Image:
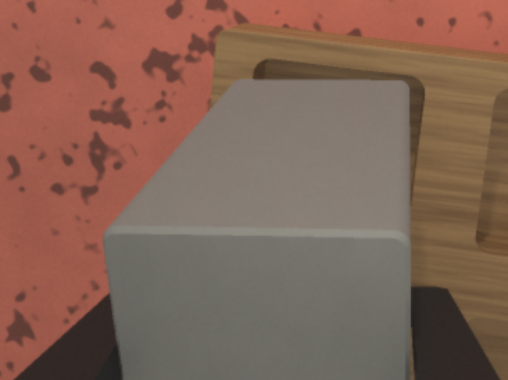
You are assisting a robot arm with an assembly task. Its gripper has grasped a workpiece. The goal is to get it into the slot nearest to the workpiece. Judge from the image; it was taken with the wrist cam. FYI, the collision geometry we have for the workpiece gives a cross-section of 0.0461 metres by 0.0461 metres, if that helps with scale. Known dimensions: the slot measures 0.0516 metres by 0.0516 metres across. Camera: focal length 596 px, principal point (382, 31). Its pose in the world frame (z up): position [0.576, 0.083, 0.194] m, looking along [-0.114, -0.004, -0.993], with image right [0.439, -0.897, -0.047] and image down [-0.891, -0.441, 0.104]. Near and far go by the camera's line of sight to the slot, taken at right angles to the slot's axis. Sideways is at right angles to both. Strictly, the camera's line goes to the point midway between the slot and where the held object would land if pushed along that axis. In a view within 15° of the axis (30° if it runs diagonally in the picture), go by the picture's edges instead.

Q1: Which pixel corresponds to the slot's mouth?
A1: (331, 151)

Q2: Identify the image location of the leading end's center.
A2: (322, 160)

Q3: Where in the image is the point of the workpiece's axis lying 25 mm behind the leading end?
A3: (307, 210)

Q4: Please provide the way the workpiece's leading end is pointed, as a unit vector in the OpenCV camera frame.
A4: [0.04, -0.24, 0.97]

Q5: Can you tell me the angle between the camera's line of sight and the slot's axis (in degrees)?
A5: 19

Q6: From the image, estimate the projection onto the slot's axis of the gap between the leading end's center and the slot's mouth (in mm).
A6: 20

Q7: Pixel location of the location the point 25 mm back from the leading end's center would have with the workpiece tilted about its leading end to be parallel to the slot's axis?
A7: (306, 196)

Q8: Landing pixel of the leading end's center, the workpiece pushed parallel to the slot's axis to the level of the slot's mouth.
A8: (332, 139)

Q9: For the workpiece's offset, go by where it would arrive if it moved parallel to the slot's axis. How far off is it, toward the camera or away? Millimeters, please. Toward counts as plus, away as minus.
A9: +3 mm

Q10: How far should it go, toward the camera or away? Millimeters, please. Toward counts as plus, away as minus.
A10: -3 mm

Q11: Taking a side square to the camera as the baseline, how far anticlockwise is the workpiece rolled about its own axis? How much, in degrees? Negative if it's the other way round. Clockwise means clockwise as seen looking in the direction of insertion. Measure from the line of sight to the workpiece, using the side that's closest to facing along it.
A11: 17

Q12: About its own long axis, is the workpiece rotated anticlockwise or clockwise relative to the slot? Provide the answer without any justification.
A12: anticlockwise

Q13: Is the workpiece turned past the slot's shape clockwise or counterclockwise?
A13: counterclockwise

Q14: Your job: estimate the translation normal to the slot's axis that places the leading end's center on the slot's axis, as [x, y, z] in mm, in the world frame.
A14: [-3.3, -1.2, 0.0]

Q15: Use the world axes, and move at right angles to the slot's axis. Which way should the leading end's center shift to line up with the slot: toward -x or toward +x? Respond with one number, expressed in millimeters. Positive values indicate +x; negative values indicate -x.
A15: -3

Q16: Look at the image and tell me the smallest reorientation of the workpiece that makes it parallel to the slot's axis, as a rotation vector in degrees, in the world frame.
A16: [-4, 7, 0]

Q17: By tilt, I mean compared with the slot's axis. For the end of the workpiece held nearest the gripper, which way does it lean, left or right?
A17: right

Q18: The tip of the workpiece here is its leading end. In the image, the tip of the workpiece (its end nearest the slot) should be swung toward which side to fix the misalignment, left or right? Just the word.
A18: right

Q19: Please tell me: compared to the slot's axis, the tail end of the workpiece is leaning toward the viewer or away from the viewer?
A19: away

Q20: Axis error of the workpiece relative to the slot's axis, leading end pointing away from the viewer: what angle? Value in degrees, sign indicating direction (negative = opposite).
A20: -7

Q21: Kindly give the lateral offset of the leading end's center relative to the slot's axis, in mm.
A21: 4
